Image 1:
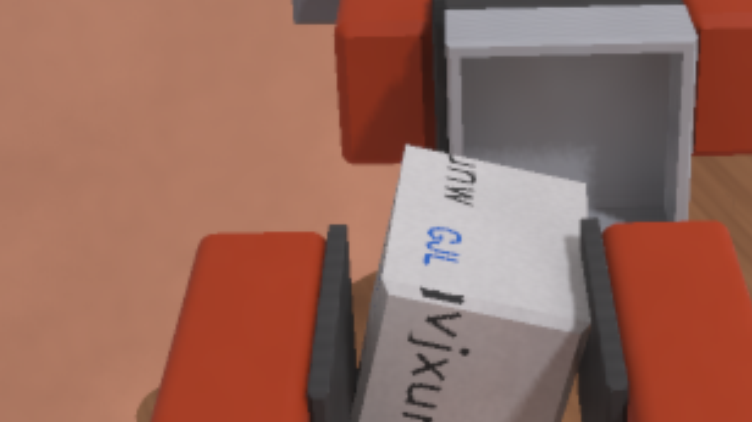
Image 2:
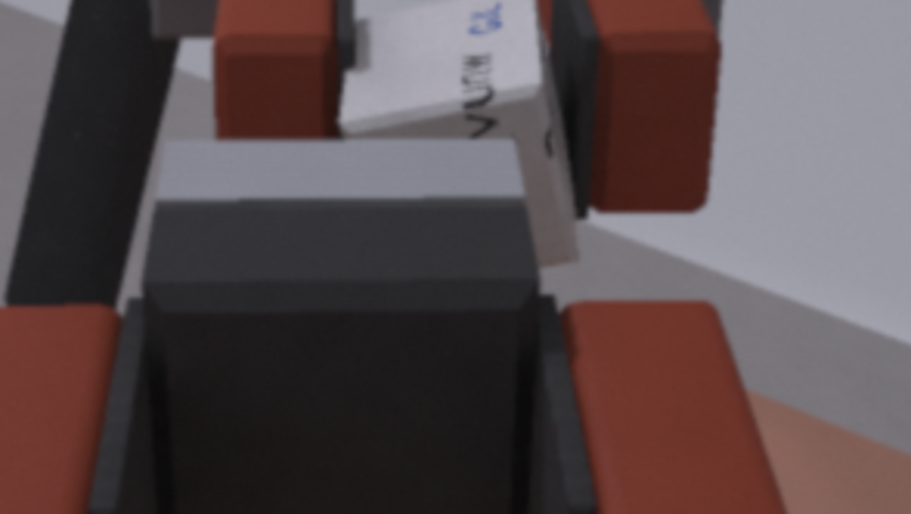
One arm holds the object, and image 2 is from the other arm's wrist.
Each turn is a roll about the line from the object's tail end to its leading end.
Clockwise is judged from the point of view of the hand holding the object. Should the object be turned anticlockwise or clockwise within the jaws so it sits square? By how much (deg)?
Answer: 14 degrees anticlockwise
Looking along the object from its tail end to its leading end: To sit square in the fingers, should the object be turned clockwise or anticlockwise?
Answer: anticlockwise
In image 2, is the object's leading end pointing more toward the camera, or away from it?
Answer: toward
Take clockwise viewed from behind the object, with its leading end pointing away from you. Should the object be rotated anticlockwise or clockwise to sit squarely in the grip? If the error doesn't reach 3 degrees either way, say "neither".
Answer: anticlockwise
